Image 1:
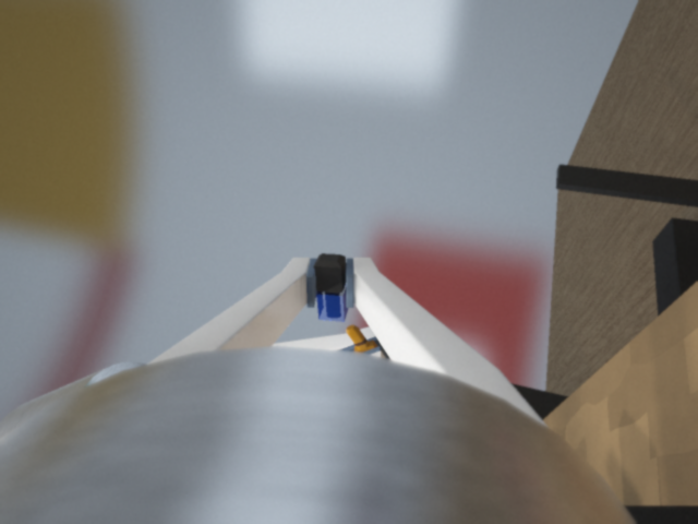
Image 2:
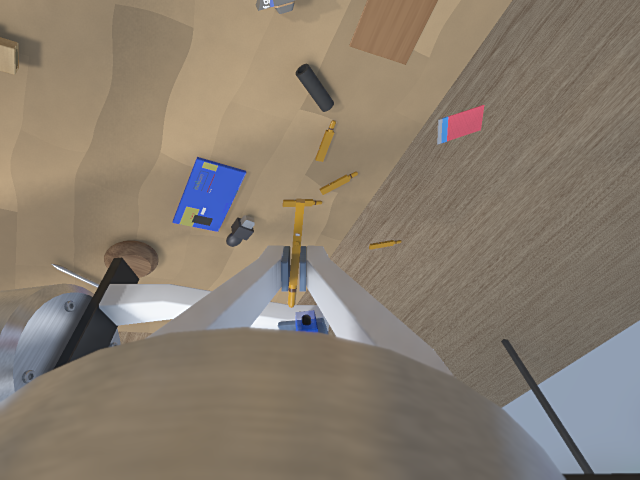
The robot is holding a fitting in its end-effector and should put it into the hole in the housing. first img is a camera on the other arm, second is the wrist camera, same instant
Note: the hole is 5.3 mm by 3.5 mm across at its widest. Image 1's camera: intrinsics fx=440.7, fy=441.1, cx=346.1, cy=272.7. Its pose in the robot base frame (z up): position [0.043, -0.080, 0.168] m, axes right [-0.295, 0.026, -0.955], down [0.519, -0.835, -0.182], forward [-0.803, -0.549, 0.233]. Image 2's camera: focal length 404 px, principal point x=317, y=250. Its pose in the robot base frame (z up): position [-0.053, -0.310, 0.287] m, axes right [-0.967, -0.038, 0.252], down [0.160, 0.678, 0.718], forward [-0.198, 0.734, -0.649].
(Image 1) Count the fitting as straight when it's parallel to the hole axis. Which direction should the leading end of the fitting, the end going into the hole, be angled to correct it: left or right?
right
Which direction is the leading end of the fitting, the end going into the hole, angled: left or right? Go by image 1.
left
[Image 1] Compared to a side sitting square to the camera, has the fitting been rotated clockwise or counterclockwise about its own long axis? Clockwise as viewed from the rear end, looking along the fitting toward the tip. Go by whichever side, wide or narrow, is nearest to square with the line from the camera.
Counterclockwise
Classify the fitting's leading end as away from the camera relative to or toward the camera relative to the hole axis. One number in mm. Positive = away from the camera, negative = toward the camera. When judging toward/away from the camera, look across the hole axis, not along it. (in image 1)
-6.6
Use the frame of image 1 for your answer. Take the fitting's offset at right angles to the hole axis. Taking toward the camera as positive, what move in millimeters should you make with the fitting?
-6.6 mm
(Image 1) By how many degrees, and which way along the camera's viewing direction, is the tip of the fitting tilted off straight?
2.8° toward the camera
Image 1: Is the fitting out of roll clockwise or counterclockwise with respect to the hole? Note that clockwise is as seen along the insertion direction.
Clockwise
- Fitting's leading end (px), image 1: x=350, y=327
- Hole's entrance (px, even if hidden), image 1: x=333, y=315
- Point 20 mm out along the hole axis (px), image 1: x=337, y=356
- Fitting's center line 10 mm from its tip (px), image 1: x=363, y=345
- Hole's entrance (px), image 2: x=306, y=320
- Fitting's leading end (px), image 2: x=291, y=306
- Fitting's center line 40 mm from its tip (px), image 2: x=300, y=204
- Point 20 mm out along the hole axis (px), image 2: x=306, y=284
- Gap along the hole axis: 0.8 mm
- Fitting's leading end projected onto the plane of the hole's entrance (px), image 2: x=291, y=307
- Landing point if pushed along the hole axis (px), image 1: x=350, y=325
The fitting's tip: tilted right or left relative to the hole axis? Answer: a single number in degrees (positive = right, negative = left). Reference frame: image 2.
-6.0
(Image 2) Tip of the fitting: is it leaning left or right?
Left.
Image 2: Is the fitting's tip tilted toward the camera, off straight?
Yes.
